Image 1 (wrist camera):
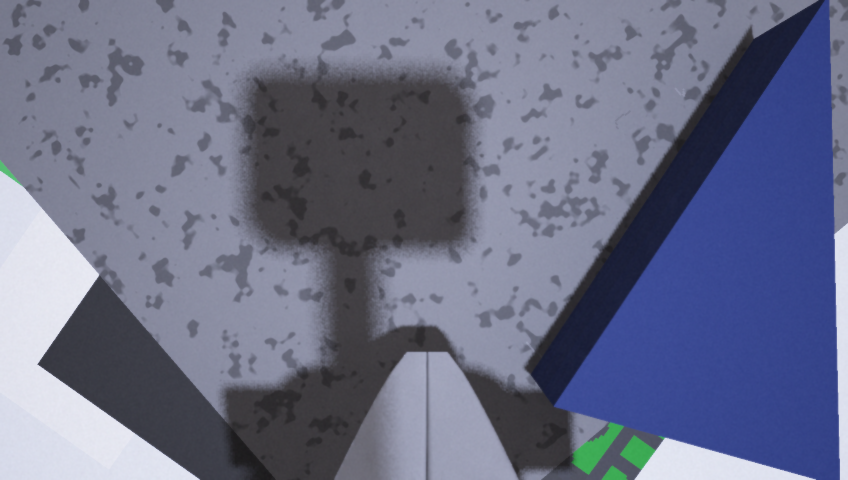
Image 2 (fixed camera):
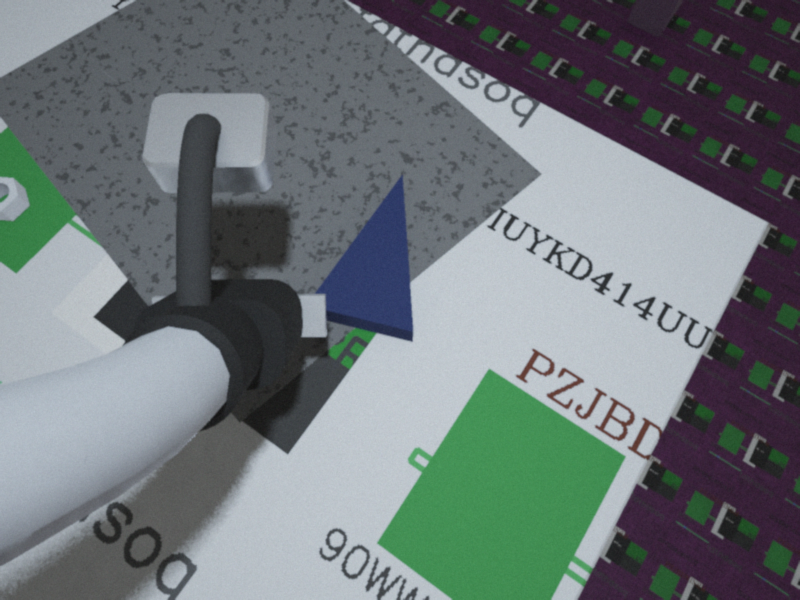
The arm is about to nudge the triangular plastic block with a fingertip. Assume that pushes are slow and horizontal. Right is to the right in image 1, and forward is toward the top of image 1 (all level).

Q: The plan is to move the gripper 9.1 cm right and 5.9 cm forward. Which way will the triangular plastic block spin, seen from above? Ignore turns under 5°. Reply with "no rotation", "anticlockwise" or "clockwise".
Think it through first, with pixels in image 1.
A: The push goes from (427, 362) to (809, 118).
In image 1, it goes mostly right.
The center of mass is at (708, 291). Projected to the push's height, it's at (723, 294).
The push's line passes above the center of mass.
Pushing right, above the center of mass, turns it clockwise.
Answer: clockwise

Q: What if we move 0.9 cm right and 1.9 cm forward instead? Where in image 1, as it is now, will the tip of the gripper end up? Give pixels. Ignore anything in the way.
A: (465, 283)
